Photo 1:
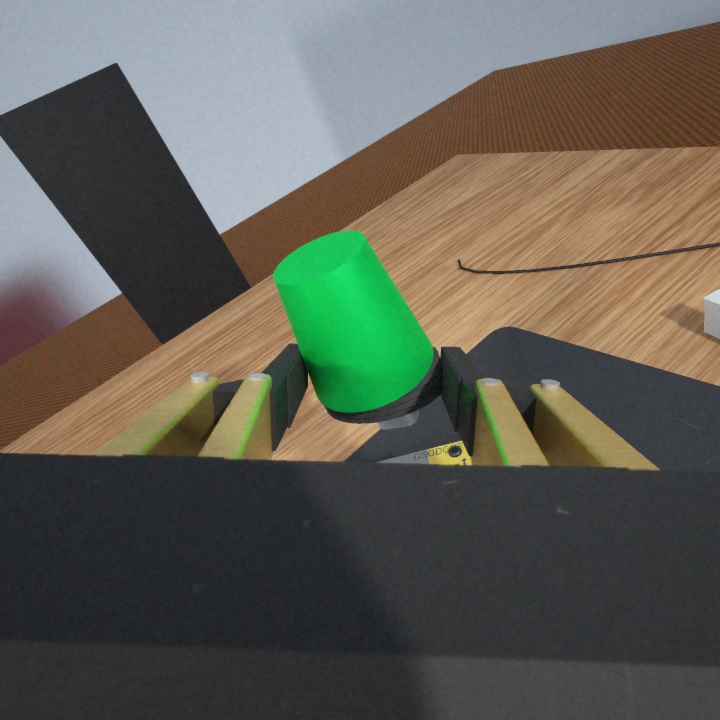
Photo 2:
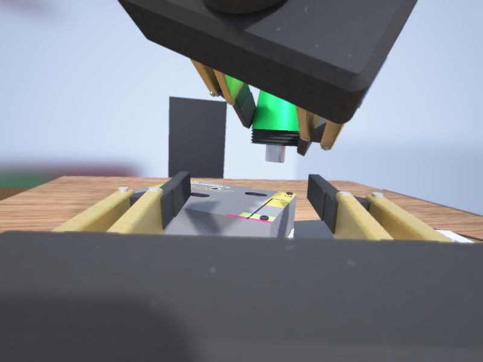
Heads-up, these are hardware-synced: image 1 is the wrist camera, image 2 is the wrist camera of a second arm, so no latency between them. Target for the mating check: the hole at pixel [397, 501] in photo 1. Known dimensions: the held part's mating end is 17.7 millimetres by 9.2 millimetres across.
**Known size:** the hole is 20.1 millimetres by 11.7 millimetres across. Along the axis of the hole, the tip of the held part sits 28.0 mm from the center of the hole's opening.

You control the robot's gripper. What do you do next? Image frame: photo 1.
Turn the held part 8° anticlockwise, as seen from its rear end. Shift the held part 14.9 mm to the left and 11.4 mm toward the viewer. Then guide it straight in.
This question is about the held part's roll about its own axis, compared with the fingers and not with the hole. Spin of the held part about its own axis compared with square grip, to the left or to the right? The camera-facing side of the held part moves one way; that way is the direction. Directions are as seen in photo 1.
Left
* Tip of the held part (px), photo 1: (397, 419)
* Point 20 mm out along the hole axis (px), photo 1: (380, 470)
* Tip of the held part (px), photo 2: (274, 161)
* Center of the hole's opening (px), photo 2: (255, 194)
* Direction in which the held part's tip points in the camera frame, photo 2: [-0.05, 0.98, 0.18]
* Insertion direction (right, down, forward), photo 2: [-0.06, 0.98, 0.17]
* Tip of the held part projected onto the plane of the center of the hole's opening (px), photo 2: (272, 192)
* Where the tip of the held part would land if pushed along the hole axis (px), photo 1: (420, 465)
